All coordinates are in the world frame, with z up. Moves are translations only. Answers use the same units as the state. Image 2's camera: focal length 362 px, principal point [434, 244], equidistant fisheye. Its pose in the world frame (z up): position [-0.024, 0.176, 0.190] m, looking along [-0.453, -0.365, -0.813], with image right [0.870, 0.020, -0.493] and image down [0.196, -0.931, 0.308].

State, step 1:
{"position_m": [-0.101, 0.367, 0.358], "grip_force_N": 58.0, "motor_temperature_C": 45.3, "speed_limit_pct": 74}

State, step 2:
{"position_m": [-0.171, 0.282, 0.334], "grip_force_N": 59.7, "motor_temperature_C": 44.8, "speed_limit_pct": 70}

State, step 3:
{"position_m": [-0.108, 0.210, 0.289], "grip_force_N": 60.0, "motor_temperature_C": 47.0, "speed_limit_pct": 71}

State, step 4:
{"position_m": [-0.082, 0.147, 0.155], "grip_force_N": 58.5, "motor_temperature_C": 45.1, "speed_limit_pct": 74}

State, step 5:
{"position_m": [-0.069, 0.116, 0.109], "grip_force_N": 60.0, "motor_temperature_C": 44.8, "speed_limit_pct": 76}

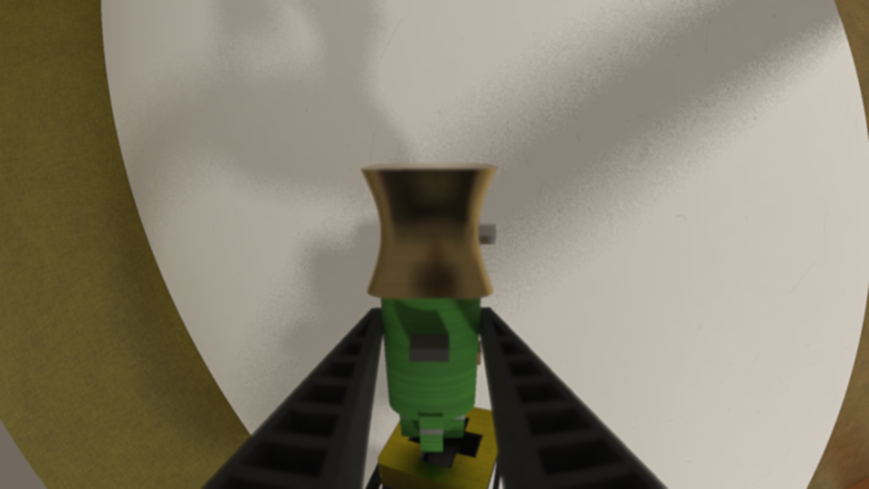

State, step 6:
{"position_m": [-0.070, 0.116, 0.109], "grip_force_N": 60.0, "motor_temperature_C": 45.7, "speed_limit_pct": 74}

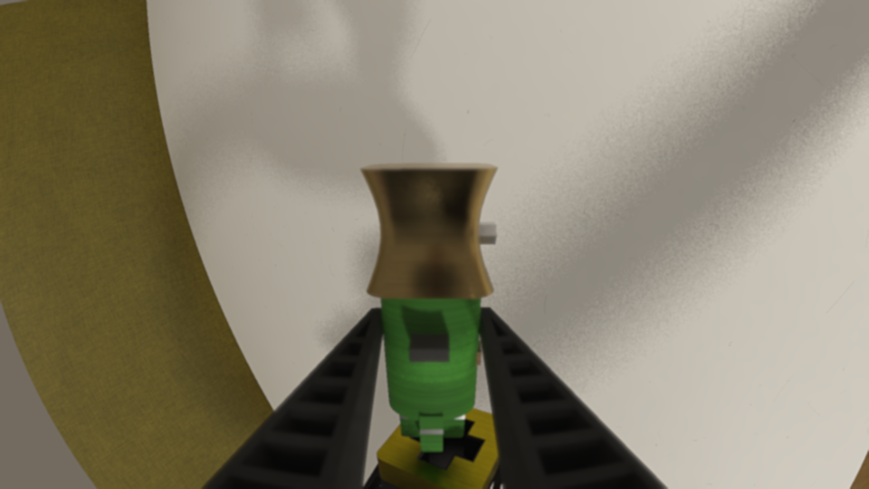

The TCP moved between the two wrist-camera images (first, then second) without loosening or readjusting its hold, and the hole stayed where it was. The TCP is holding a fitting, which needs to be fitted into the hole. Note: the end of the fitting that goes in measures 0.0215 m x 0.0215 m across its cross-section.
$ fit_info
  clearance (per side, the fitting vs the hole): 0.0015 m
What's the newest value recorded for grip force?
60.0 N
